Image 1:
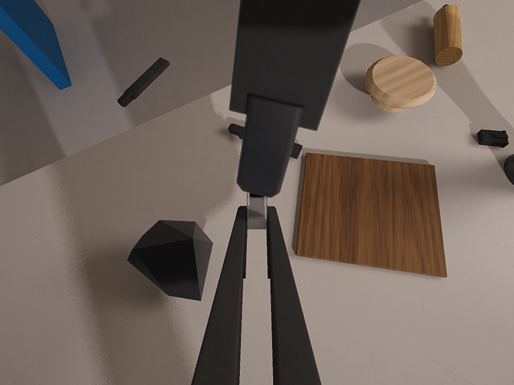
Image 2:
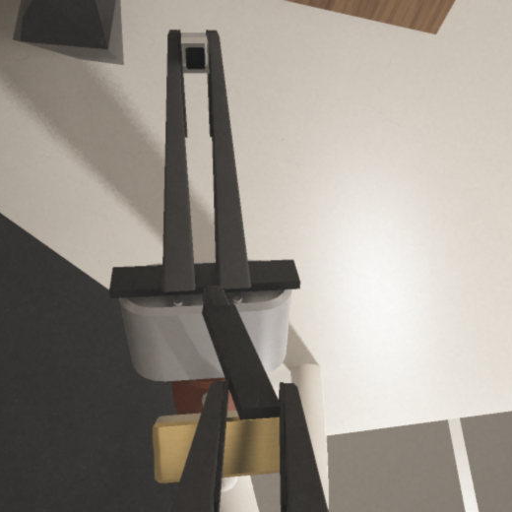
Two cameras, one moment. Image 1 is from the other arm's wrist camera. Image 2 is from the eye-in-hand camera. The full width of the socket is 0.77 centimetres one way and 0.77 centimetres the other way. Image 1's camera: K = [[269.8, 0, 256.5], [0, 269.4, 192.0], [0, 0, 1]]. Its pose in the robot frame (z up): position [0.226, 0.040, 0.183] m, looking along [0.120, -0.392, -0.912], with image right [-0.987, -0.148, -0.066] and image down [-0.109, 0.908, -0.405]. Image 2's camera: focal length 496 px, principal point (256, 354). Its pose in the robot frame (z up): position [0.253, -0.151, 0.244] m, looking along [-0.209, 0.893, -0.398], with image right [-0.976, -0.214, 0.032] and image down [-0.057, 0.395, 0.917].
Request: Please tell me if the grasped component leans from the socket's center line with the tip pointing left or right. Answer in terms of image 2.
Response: Left
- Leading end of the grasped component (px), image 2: (211, 291)
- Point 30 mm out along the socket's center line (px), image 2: (198, 77)
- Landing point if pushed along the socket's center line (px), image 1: (257, 332)
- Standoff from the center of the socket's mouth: 62.4 mm
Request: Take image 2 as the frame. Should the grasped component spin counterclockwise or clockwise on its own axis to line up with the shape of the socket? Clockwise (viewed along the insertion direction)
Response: Counterclockwise
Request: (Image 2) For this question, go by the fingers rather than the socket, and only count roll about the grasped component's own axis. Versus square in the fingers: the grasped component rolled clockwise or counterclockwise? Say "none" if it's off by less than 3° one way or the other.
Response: Clockwise
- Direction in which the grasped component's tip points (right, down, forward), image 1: [-0.16, 0.77, 0.62]
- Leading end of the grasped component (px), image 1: (259, 184)
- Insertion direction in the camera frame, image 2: [-0.12, -0.66, 0.74]
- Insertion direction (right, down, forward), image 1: [0.00, 0.75, 0.66]
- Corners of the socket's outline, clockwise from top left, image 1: (249, 187), (264, 187), (264, 197), (249, 197)
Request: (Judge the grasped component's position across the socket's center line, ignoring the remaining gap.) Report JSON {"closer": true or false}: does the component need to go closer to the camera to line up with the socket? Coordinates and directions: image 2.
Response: {"closer": true}
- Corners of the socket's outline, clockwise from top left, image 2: (185, 47), (204, 47), (205, 69), (186, 69)
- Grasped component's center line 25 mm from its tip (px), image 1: (296, 15)
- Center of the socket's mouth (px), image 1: (257, 192)
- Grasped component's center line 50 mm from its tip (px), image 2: (243, 371)
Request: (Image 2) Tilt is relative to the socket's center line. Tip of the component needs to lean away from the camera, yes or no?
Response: No
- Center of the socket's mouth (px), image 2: (195, 58)
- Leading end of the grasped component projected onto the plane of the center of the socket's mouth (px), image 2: (204, 219)
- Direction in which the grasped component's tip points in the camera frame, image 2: [-0.28, -0.61, 0.74]
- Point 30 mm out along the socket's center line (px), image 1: (257, 141)
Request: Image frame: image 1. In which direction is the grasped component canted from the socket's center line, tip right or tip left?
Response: Left
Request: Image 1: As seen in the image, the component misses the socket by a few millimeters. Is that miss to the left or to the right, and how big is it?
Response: To the right, 0.6 mm
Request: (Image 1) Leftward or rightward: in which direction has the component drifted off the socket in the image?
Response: Rightward
